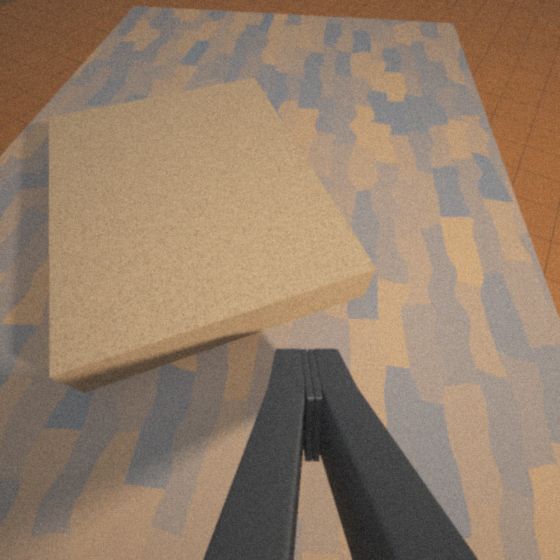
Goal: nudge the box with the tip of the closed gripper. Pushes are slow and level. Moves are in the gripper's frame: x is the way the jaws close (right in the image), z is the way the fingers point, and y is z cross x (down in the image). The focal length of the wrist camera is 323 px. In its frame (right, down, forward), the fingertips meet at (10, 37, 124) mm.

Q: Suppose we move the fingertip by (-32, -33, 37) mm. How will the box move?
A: It slides along with almost no turn.

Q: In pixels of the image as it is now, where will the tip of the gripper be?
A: (232, 267)

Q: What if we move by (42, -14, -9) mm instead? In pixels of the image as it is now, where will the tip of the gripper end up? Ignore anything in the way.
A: (429, 355)

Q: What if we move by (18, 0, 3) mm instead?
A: (352, 371)
